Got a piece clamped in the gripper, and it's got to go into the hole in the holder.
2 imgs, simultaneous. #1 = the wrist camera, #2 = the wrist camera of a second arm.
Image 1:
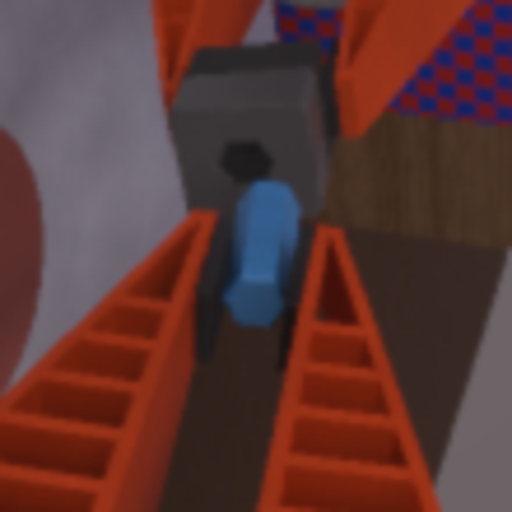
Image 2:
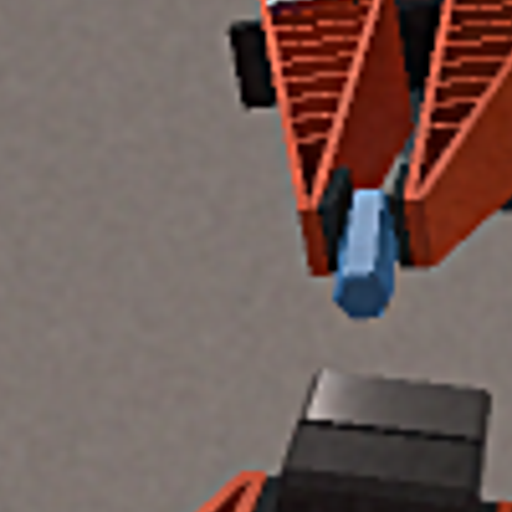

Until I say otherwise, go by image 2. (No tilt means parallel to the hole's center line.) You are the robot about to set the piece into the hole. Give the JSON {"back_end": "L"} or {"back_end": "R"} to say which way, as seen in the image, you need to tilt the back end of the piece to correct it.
{"back_end": "R"}
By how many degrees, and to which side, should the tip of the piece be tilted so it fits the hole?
5.8° to the left
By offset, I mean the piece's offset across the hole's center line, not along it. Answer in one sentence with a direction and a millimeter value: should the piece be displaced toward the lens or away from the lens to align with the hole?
It should be displaced 6.5 mm away from the lens.
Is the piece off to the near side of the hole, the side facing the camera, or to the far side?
near
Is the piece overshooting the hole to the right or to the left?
left
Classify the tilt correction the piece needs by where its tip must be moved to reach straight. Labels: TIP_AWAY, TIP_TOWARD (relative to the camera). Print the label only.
TIP_TOWARD
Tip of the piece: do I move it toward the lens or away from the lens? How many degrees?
Toward the lens, 3.9°
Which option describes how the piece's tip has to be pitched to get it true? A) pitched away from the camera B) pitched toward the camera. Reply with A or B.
B
